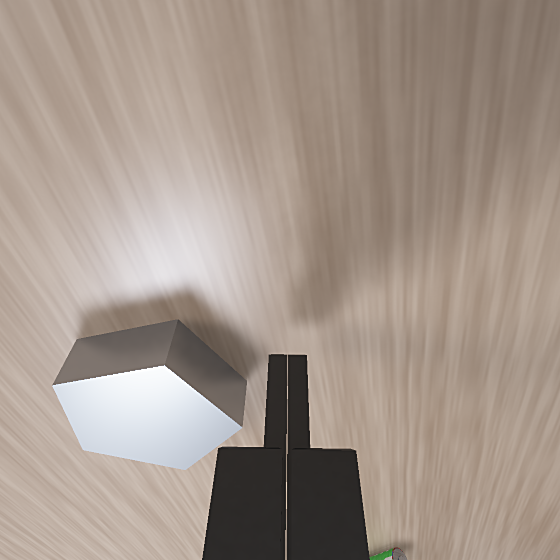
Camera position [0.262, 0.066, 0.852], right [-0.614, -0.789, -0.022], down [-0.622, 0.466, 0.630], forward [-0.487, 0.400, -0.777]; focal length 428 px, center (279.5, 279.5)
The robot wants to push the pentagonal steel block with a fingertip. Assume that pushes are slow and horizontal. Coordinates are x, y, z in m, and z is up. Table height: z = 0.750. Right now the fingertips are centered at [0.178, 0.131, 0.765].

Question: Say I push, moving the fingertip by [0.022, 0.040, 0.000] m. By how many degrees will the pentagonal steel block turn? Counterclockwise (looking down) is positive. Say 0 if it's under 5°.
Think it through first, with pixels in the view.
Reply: The push goes from [287, 368] to [148, 380].
In the view, it goes mostly left.
The center of mass is at [153, 399]. Projected to the push's height, it's at [150, 411].
The push's line passes above the center of mass.
Pushing left, above the center of mass, turns it counterclockwise.
Answer: 25

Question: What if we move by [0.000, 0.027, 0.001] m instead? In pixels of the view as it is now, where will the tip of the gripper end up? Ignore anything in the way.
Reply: [222, 402]
